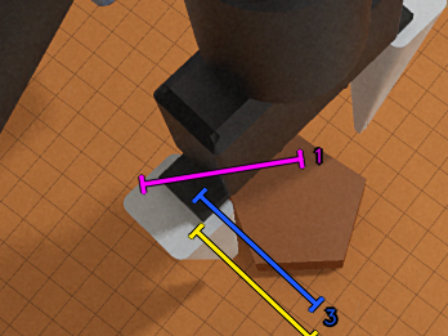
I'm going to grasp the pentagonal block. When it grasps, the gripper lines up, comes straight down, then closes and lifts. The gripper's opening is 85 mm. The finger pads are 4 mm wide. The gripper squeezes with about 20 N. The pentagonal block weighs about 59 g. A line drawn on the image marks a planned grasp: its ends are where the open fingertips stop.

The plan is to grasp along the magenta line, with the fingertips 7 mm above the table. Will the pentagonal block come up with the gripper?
No.
